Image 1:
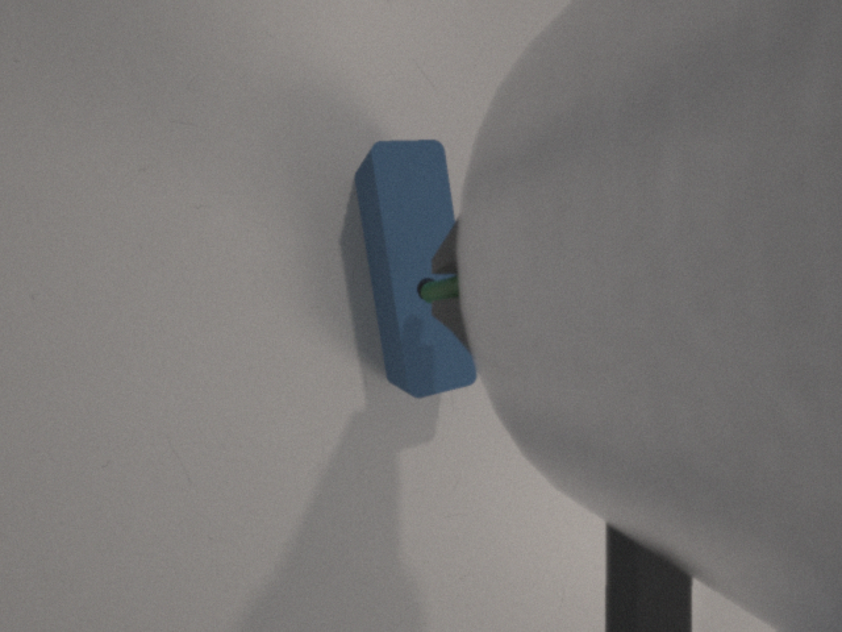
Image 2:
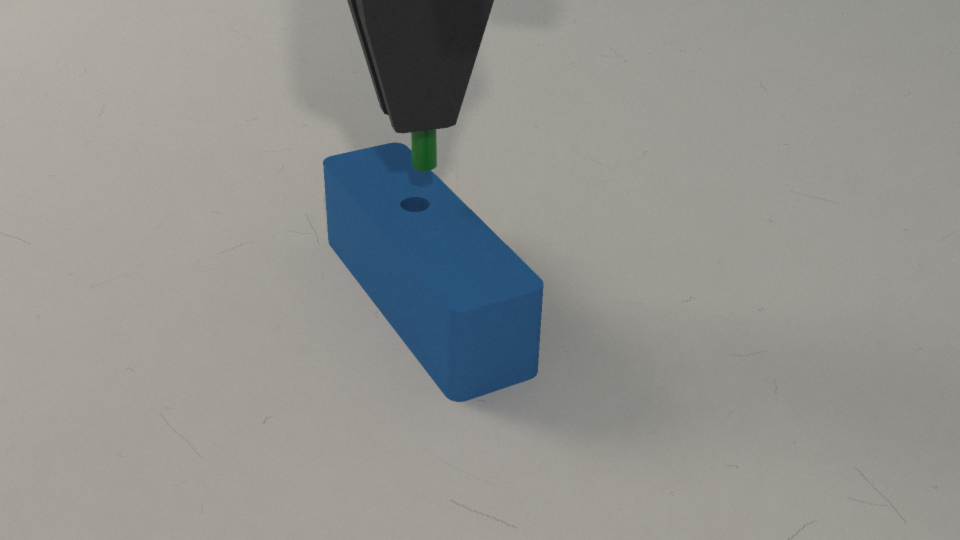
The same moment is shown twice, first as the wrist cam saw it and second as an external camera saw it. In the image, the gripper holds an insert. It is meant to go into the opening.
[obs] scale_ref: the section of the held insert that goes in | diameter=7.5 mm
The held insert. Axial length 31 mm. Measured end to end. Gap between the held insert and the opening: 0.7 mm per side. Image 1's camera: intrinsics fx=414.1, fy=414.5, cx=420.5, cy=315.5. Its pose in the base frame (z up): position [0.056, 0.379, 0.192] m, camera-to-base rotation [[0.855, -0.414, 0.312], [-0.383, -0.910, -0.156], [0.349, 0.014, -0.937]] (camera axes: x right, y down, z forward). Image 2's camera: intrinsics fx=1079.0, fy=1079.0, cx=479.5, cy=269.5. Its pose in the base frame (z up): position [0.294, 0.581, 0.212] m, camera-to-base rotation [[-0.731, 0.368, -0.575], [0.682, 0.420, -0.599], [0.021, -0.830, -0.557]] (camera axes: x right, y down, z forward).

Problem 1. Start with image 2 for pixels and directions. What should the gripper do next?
Tilt the insert's tail end 3° away from the camera, pivoting on its tip. Shift the insert 3.0 mm left and 2.8 mm towards the camera. Then guide it straight in.
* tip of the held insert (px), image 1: [431, 293]
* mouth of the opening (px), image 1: [428, 289]
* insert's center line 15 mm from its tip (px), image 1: [449, 289]
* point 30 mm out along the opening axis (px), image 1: [463, 285]
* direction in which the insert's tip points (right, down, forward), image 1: [-0.37, 0.03, 0.93]
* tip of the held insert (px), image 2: [424, 164]
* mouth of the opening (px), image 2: [415, 204]
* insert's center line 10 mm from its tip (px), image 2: [423, 135]
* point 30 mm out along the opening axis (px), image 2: [413, 114]
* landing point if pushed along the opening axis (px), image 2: [424, 199]
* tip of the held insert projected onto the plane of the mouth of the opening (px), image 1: [419, 294]
